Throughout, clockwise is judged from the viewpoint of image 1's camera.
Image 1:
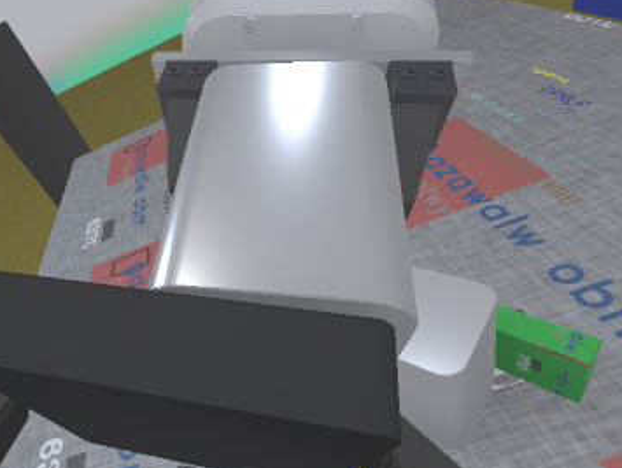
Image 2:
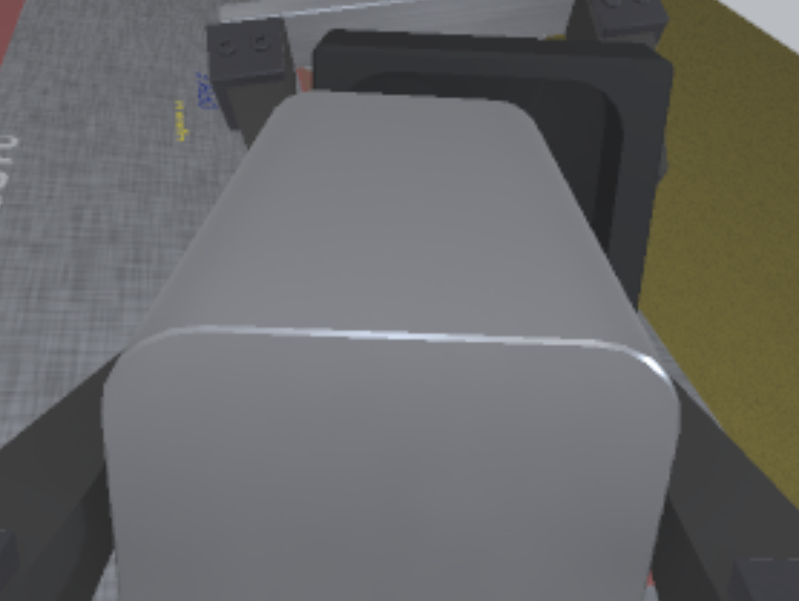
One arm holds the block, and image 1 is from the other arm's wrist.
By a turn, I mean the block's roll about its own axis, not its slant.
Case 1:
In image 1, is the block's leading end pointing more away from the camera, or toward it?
Toward
